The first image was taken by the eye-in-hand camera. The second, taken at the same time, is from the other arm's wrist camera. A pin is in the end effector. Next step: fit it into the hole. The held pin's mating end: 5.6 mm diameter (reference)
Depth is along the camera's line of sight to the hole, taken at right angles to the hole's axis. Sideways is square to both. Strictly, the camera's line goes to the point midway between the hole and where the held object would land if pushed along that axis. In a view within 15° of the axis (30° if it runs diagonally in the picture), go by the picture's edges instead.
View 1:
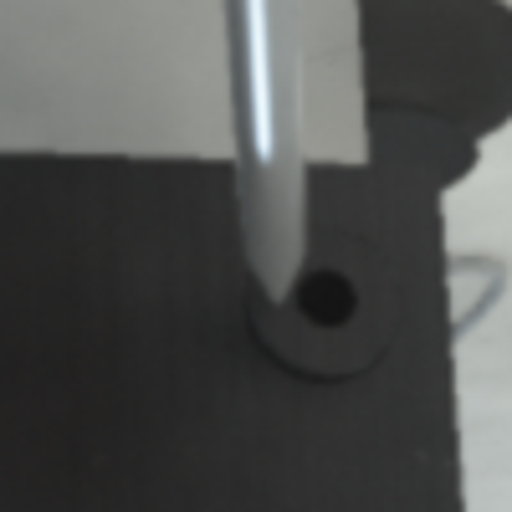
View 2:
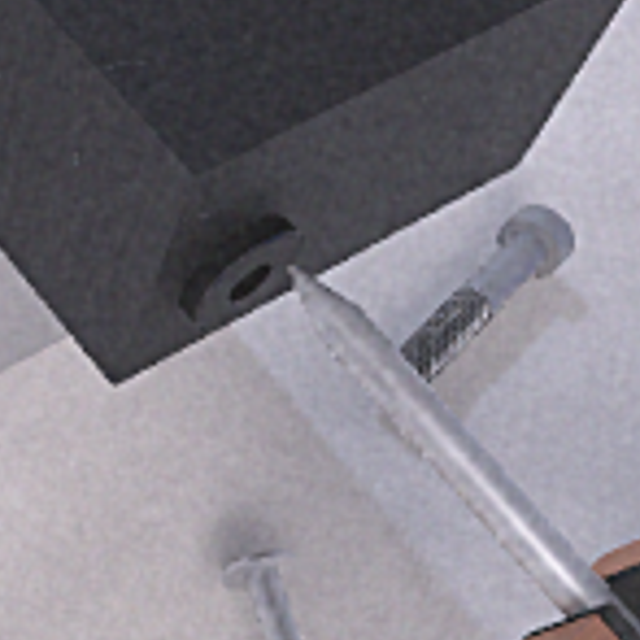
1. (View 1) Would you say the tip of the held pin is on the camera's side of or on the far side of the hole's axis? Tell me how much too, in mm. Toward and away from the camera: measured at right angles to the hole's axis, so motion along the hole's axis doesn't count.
3 mm to the camera's side
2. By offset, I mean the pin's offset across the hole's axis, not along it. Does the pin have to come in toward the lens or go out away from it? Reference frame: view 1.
out
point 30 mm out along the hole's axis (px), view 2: [429, 486]
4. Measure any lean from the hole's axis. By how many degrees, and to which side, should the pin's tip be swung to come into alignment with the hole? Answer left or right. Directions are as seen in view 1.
15 degrees, left
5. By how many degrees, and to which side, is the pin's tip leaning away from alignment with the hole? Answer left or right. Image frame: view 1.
15 degrees, right
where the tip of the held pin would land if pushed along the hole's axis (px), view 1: [276, 303]
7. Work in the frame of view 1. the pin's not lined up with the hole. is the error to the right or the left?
to the left
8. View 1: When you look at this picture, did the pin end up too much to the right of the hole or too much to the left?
left
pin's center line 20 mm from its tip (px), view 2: [409, 402]
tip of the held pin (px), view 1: [277, 300]
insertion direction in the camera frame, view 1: [-0.21, 0.20, 0.96]
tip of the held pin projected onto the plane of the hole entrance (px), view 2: [285, 261]
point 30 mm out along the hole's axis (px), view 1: [397, 163]
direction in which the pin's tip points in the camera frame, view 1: [-0.02, 0.42, 0.91]
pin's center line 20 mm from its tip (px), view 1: [270, 164]
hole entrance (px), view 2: [250, 283]
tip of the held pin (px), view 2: [289, 267]
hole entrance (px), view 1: [327, 298]
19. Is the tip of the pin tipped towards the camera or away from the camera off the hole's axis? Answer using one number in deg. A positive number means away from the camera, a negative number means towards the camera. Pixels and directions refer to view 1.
-8
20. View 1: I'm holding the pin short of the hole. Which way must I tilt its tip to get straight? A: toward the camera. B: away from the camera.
B
